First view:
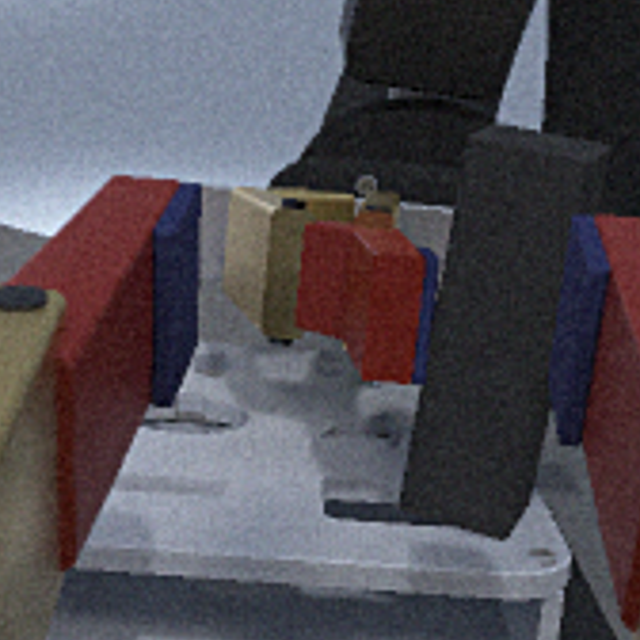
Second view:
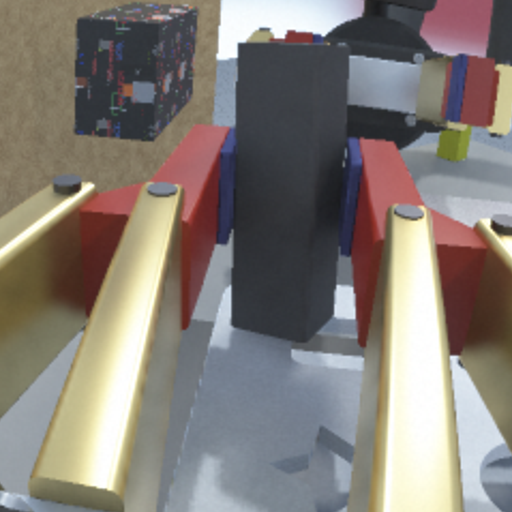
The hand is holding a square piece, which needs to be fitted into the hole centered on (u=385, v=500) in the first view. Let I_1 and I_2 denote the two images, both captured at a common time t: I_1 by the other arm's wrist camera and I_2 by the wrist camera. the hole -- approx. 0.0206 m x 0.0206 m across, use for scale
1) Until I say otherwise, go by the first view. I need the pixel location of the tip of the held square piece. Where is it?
(465, 503)
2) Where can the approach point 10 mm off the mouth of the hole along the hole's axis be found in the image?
(390, 442)
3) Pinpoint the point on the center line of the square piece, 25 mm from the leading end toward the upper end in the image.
(495, 360)
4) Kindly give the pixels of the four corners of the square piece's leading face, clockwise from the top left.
(428, 468), (532, 499), (505, 542), (395, 508)
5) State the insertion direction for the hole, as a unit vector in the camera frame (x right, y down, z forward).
[-0.07, 0.97, 0.25]
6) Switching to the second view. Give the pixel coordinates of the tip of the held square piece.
(283, 319)
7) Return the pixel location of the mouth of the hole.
(339, 341)
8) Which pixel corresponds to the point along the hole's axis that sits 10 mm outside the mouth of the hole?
(346, 301)
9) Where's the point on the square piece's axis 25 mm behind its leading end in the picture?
(288, 209)
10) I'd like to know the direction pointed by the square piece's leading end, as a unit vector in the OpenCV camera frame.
[-0.03, 0.96, 0.27]
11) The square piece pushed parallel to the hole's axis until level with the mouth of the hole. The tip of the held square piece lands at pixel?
(282, 326)
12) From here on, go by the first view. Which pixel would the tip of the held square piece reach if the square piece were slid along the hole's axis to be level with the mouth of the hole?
(464, 513)
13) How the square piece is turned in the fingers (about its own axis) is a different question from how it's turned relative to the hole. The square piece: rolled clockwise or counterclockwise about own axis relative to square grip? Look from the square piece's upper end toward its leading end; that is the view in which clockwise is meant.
Clockwise
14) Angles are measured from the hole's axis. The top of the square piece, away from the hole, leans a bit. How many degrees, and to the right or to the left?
5° to the right
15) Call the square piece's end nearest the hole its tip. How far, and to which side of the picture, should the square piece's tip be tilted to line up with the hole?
5° to the right
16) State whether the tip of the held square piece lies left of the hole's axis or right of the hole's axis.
Right
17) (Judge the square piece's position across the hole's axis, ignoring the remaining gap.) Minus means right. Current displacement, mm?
-13.0 mm
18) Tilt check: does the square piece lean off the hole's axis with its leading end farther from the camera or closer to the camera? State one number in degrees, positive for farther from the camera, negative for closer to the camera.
6
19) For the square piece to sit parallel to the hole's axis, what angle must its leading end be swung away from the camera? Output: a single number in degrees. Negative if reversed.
-6
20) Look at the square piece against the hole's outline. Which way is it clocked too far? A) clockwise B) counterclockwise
A
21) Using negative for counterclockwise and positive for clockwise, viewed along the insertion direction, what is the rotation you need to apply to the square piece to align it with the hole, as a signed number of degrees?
-22°
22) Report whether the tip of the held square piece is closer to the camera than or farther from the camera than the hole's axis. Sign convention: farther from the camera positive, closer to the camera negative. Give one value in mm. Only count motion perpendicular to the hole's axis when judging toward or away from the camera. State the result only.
-2.0
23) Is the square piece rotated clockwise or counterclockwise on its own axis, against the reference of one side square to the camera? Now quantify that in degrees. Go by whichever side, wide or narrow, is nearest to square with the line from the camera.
11 degrees clockwise
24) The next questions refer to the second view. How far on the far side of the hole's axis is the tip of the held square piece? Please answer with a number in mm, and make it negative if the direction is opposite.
2.7
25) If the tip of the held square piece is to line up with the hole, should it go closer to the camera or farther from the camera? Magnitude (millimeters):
2.7 mm closer
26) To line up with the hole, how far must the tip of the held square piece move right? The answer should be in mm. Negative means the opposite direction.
12.9
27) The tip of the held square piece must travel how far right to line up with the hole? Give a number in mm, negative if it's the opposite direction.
12.9
